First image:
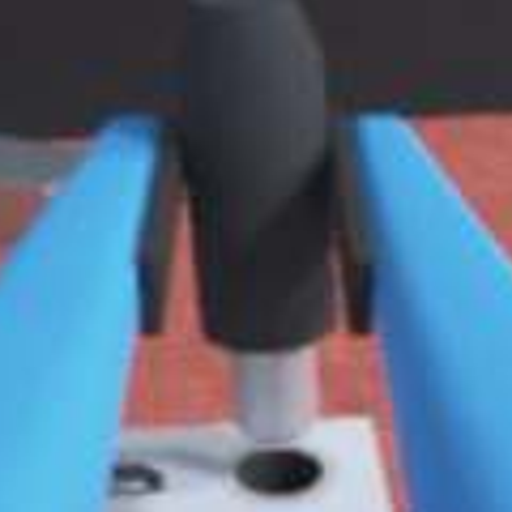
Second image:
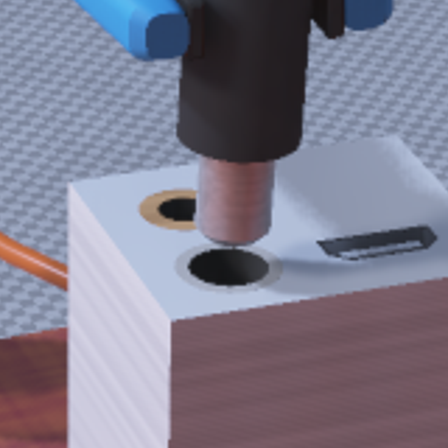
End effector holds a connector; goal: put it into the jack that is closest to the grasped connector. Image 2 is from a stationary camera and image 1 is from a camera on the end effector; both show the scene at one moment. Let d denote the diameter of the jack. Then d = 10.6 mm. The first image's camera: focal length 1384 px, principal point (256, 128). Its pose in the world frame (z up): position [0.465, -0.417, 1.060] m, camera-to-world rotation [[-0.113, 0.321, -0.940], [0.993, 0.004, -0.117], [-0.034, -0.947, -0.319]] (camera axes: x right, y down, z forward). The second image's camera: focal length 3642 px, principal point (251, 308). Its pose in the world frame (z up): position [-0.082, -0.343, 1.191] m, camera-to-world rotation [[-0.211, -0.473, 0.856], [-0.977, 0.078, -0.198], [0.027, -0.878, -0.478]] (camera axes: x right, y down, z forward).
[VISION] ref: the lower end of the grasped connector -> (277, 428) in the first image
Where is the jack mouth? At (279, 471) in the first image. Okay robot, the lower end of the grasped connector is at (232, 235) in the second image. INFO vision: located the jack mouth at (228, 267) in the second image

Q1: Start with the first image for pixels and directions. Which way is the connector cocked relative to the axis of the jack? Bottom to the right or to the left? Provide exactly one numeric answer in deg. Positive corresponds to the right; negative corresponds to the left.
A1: 3

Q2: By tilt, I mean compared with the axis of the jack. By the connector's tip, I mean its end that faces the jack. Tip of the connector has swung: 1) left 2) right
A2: 2

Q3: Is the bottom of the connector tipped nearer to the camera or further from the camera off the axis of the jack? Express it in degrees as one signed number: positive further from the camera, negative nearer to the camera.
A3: 1

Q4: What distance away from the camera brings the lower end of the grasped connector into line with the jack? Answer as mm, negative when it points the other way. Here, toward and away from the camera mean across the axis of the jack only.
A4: -1.0

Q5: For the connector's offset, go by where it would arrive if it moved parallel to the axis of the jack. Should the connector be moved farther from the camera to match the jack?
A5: No
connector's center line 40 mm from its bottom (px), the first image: (250, 103)
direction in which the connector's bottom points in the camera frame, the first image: [0.08, 0.94, 0.33]
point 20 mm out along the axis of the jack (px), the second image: (232, 128)
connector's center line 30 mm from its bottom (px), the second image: (247, 20)
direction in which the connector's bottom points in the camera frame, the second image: [-0.07, 0.89, 0.46]
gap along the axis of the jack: 5.2 mm
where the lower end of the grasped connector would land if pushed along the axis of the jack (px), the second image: (231, 270)
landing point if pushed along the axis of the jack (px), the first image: (279, 467)
